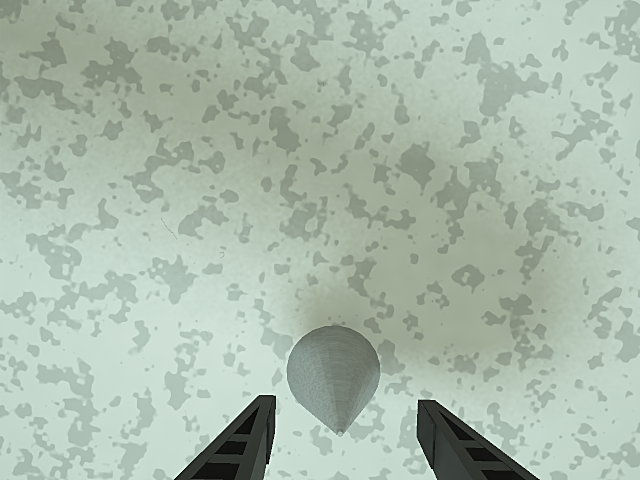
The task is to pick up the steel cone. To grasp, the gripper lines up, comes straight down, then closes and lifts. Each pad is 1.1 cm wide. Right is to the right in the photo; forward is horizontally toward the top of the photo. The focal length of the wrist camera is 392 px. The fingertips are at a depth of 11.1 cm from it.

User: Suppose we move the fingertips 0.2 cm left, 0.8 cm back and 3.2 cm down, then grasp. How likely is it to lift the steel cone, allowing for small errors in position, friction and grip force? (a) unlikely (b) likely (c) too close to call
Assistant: c
